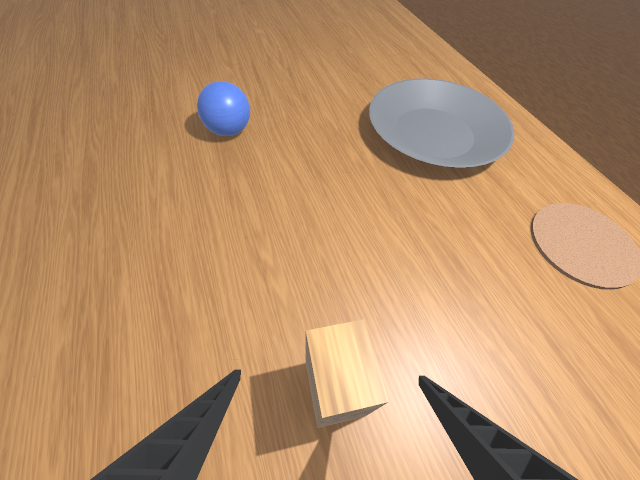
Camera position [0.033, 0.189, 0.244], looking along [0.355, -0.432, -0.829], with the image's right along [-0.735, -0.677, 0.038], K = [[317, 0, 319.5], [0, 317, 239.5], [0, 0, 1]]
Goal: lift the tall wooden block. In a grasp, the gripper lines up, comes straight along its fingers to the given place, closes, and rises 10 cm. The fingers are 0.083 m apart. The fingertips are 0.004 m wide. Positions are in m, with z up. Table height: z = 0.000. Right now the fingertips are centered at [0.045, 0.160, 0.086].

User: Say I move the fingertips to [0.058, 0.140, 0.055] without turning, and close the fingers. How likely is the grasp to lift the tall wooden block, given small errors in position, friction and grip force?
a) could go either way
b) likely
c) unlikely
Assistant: b
